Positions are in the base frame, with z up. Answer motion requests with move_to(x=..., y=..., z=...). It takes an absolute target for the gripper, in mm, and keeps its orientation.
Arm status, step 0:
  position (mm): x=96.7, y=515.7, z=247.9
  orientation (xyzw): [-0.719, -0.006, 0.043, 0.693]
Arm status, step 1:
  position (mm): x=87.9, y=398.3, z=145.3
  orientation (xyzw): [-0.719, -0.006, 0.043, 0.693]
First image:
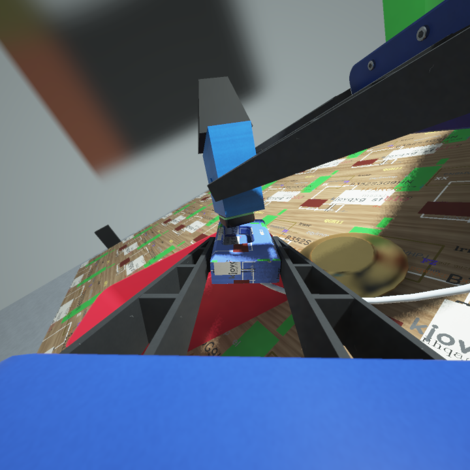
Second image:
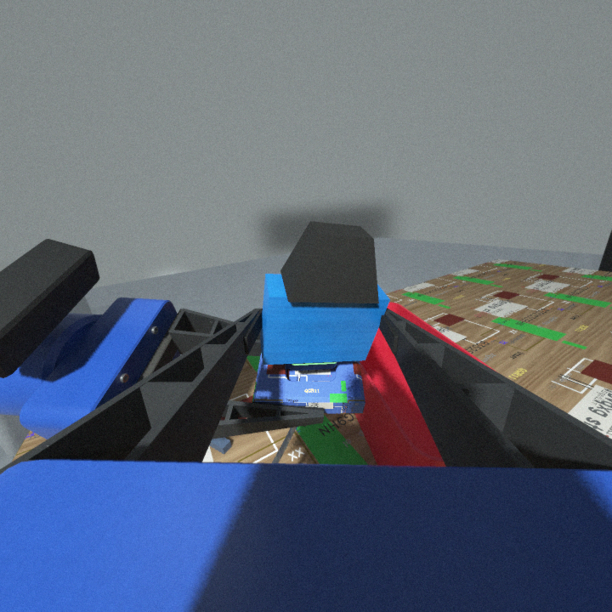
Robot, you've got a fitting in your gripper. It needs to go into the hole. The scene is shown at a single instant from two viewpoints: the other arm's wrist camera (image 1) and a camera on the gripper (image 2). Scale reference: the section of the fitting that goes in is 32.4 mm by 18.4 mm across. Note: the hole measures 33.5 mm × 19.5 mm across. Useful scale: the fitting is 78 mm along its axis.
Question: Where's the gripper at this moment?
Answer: x=87.9, y=398.3, z=145.3
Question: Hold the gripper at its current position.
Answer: move_to(x=87.9, y=398.3, z=145.3)
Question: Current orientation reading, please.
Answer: [-0.719, -0.006, 0.043, 0.693]
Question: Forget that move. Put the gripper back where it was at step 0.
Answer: move_to(x=96.7, y=515.7, z=247.9)
